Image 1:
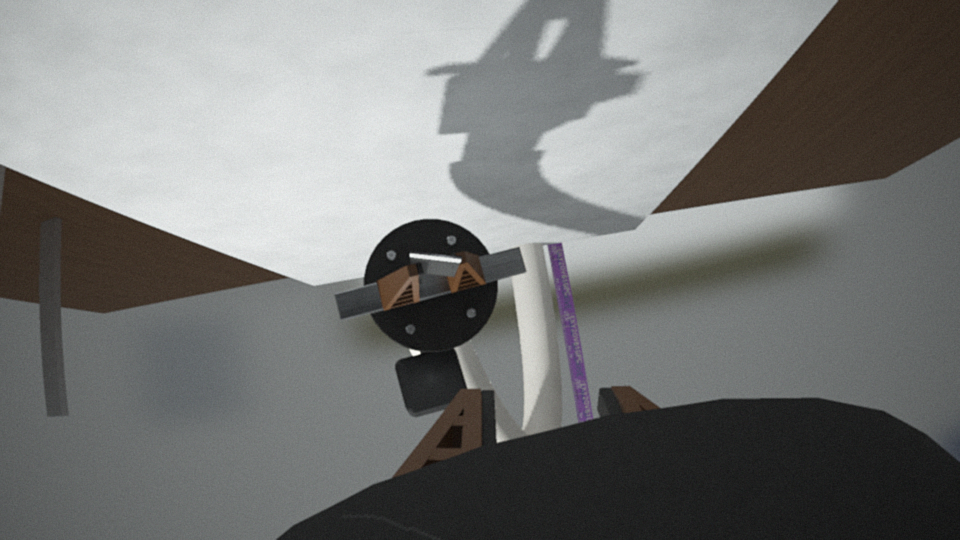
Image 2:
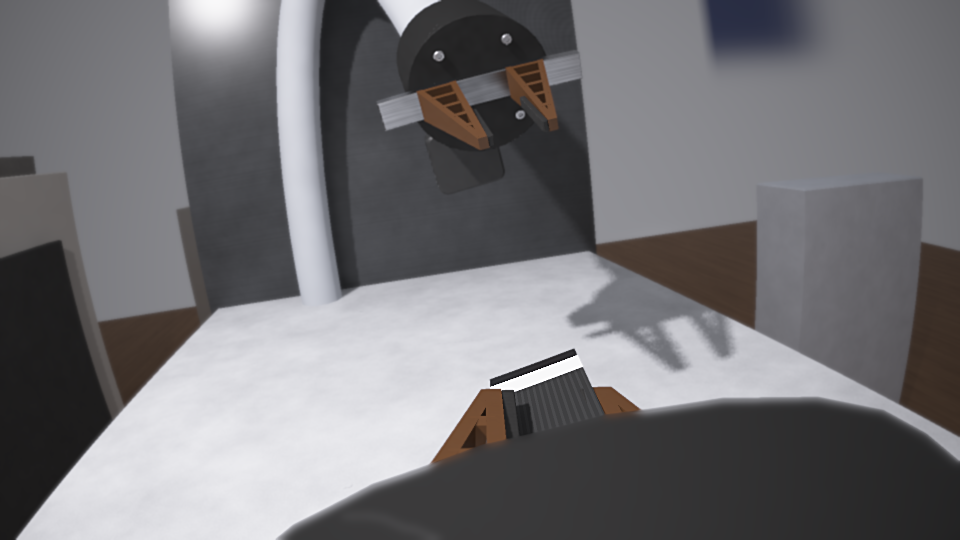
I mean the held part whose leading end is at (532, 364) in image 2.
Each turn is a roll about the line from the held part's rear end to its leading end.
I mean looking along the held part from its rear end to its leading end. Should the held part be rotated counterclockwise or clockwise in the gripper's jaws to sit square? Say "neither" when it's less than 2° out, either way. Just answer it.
Clockwise
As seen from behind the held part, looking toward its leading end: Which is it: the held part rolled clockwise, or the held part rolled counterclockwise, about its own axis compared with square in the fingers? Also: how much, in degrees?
Counterclockwise, 21°
